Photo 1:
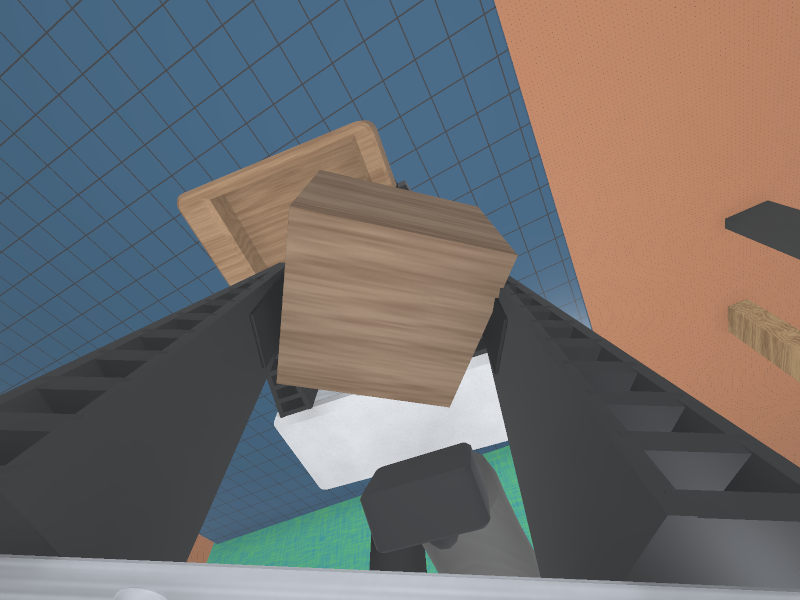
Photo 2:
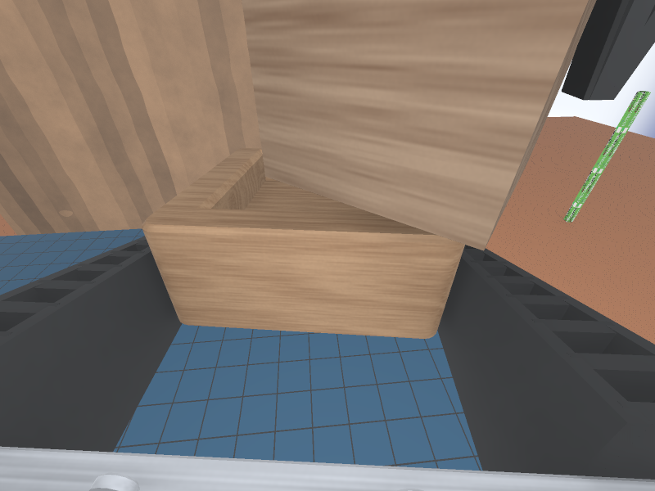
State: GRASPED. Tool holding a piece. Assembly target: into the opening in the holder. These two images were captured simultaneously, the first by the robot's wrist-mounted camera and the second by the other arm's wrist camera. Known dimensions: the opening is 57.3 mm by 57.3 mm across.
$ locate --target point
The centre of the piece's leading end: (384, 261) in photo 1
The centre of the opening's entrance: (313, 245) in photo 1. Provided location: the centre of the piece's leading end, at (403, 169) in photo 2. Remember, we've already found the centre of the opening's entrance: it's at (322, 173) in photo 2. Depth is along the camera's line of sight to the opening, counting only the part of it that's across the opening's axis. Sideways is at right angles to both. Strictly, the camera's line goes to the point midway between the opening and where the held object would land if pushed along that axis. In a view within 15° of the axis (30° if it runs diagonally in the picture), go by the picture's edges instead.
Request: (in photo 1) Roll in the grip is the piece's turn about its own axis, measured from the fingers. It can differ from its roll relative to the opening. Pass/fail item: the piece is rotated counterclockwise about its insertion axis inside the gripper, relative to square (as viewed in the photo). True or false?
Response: False
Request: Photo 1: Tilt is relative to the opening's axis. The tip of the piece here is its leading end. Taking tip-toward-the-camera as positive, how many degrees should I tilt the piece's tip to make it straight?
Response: -2 degrees
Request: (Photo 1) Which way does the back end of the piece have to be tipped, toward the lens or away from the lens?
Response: Toward the lens
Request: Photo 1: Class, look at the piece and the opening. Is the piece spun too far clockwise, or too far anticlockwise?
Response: clockwise
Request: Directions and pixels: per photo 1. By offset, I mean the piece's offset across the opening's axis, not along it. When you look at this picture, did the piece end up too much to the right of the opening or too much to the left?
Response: right
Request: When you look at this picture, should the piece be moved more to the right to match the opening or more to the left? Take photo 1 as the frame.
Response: left
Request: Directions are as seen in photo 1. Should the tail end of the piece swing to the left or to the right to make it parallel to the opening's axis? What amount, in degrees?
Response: left, 2 degrees
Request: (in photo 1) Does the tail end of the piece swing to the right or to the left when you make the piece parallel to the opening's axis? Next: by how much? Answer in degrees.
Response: left, 2 degrees
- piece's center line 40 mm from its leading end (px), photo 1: (384, 321)
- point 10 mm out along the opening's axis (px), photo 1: (307, 254)
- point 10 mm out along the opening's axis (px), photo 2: (322, 143)
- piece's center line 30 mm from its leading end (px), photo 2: (425, 40)
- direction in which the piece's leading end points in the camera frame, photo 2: [0.00, 0.81, 0.59]
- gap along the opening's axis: 6 mm
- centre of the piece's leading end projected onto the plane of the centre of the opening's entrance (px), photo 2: (400, 190)
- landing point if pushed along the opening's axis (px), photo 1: (384, 255)
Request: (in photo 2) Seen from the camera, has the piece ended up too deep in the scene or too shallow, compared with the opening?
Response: Too shallow
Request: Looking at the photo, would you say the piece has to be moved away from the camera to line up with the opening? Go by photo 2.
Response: Yes
